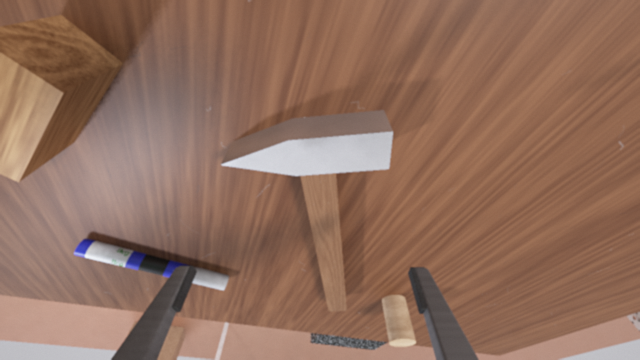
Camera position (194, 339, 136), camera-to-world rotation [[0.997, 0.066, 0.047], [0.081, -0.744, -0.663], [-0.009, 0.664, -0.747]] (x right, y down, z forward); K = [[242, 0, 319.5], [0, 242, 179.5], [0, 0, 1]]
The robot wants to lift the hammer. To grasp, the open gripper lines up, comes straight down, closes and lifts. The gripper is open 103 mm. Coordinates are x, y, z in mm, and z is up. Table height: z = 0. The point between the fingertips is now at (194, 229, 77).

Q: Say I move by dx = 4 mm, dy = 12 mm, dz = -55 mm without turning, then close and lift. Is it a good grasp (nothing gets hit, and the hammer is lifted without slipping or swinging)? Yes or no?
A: No

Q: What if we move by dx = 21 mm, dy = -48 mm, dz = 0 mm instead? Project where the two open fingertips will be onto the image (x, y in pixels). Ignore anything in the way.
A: (250, 308) and (417, 309)

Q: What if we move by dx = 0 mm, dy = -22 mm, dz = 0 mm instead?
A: (205, 288) and (395, 289)
